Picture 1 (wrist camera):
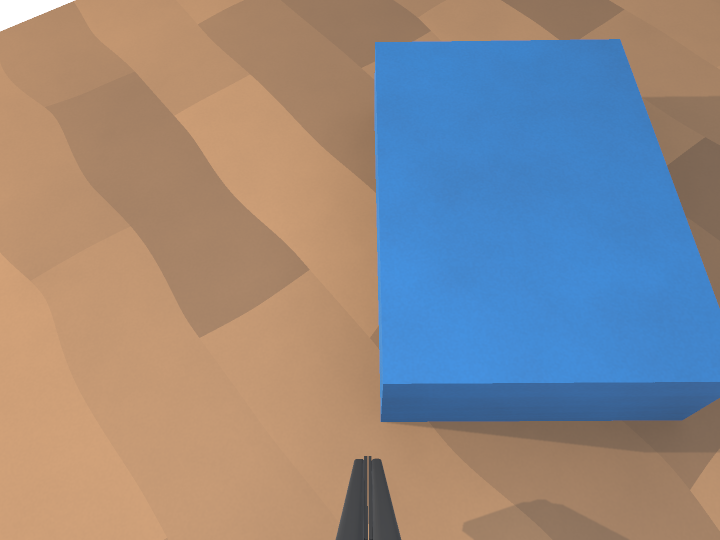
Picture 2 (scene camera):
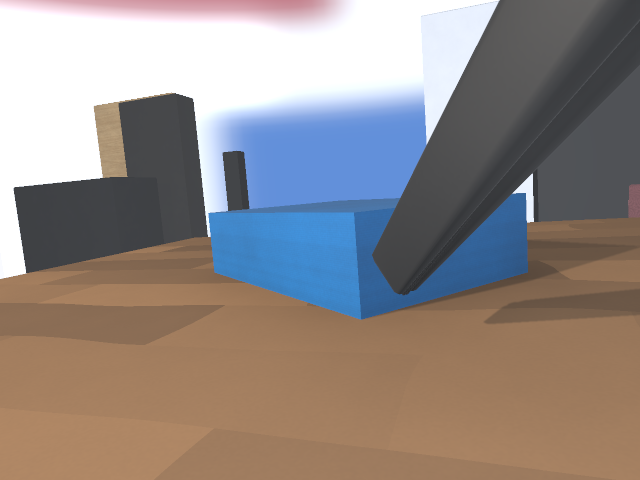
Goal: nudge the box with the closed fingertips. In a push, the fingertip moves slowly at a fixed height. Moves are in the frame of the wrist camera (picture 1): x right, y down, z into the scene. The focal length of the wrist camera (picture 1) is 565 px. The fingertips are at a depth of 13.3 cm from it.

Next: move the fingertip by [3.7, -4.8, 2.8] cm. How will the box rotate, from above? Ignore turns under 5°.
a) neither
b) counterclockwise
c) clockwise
a
